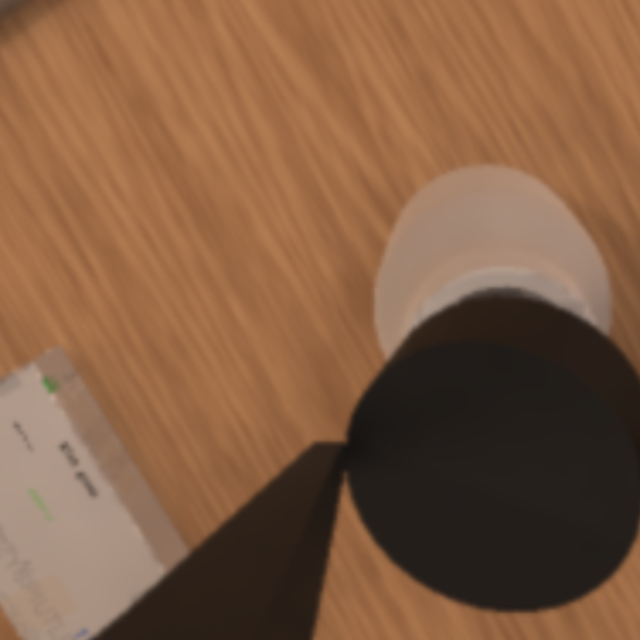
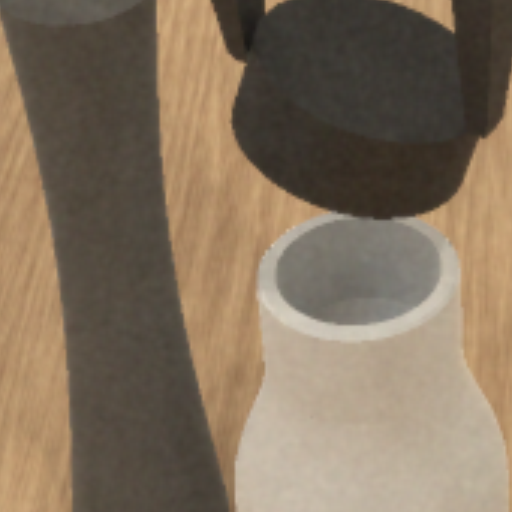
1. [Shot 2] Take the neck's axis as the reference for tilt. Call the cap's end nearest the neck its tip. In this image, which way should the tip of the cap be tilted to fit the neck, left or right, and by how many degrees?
Right, 17.9 degrees
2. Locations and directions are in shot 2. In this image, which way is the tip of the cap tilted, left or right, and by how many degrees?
Left, 17.9 degrees
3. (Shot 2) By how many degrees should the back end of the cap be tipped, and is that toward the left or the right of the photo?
17.9°, toward the left.
